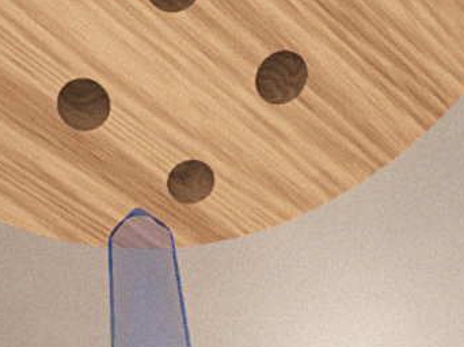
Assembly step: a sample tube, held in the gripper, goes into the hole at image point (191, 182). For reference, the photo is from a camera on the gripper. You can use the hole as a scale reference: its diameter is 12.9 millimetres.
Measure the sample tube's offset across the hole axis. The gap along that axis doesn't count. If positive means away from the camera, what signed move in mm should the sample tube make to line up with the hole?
+19 mm
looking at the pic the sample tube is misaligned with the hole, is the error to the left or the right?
to the left
